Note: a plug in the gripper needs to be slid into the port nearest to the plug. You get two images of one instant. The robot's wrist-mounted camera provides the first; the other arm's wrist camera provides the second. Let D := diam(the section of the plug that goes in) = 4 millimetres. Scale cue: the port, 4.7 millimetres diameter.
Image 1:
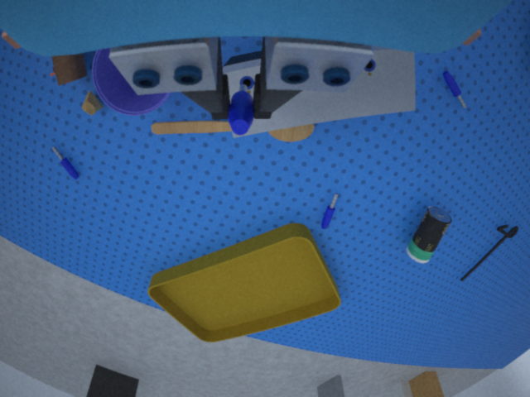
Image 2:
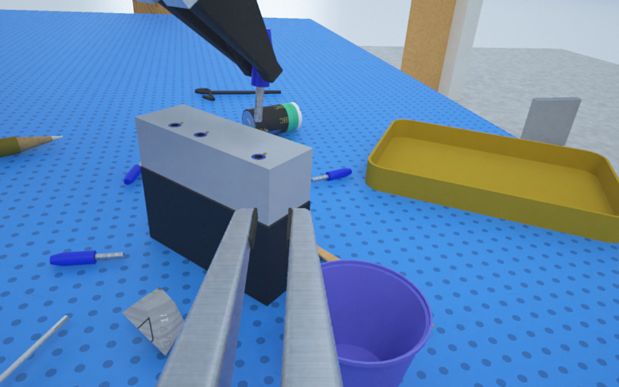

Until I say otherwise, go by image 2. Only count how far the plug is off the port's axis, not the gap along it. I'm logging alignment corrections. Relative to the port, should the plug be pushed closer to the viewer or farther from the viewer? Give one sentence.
It should be pushed farther from the viewer.

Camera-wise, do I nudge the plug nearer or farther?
farther

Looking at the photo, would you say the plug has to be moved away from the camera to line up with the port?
Yes

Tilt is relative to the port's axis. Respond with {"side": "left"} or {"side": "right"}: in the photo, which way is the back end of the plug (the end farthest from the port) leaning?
{"side": "right"}

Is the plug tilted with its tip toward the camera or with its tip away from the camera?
It's tilted 4.5° with its tip toward the camera.
